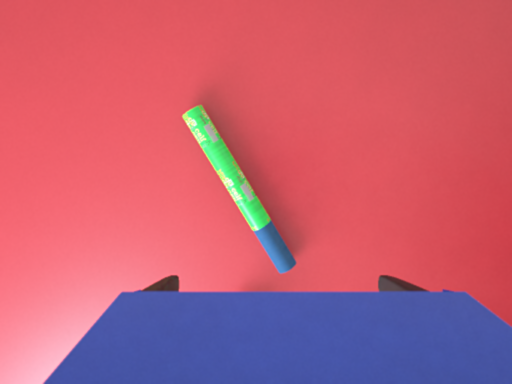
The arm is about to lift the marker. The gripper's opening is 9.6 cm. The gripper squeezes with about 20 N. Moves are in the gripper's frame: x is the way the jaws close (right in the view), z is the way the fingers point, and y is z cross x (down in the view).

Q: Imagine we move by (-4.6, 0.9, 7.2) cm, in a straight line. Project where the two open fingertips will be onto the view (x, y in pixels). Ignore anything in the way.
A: (137, 249) and (274, 248)

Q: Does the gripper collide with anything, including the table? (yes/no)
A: no

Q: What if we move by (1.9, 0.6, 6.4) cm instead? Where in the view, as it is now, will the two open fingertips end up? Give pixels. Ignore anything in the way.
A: (229, 250) and (372, 250)

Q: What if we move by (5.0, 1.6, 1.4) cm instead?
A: (281, 298) and (462, 298)

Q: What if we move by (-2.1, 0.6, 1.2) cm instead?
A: (145, 282) and (329, 282)

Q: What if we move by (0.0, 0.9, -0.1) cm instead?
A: (179, 300) and (377, 300)

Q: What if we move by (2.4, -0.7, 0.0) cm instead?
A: (228, 269) and (428, 269)

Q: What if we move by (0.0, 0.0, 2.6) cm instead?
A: (188, 262) and (361, 262)

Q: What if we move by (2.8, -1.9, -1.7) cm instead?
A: (235, 258) and (462, 257)
